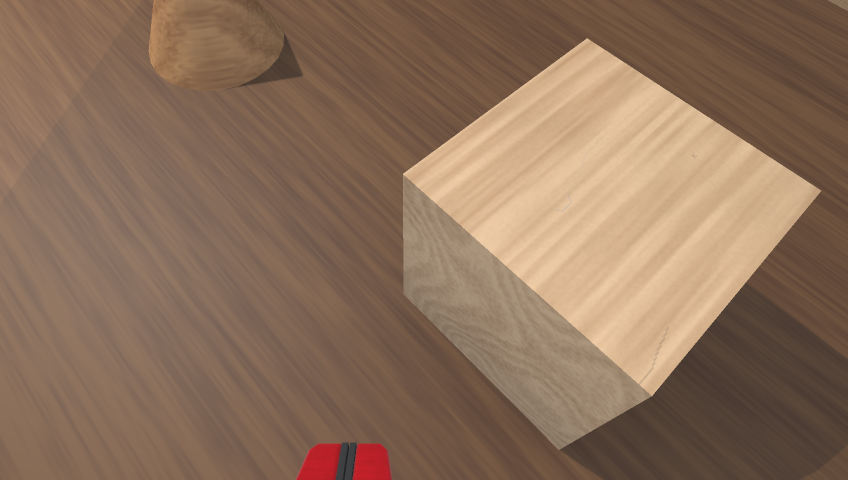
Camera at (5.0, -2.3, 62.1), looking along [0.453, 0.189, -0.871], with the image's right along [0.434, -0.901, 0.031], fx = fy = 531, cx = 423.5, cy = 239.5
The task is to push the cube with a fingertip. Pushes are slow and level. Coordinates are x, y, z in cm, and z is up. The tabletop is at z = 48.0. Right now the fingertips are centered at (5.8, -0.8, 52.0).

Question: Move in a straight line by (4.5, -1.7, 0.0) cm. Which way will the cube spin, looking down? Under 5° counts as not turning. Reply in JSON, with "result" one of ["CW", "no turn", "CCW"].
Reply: {"result": "no turn"}

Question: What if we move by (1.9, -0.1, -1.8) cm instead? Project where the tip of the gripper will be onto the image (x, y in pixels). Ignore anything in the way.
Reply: (404, 386)

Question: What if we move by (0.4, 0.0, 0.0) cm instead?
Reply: (359, 431)

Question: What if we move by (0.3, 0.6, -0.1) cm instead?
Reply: (333, 420)

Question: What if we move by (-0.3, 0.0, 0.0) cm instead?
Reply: (341, 467)

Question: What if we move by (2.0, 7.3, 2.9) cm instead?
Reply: (22, 116)
